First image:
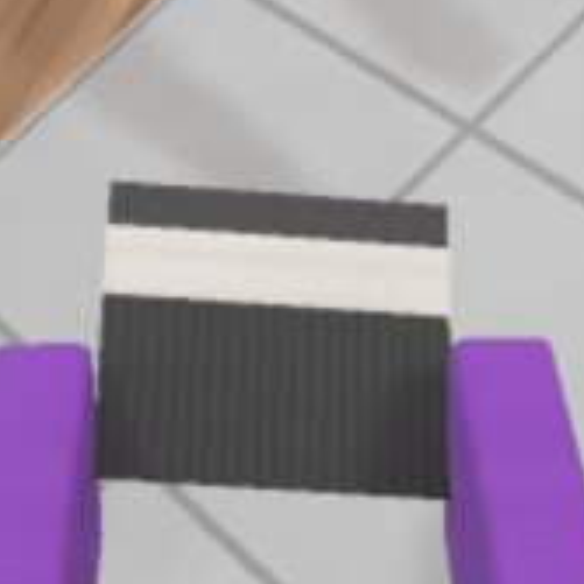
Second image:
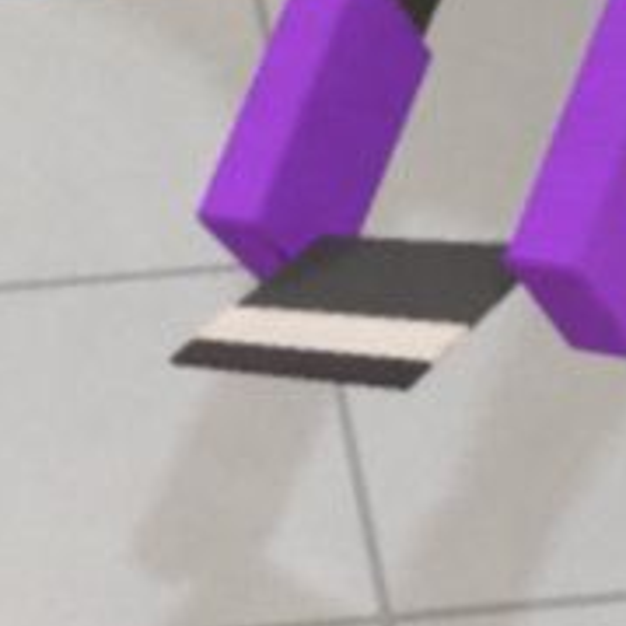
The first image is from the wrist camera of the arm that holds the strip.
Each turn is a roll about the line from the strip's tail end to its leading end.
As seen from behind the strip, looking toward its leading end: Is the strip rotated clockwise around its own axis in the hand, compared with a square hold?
yes
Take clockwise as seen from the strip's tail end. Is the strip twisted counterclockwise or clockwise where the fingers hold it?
clockwise
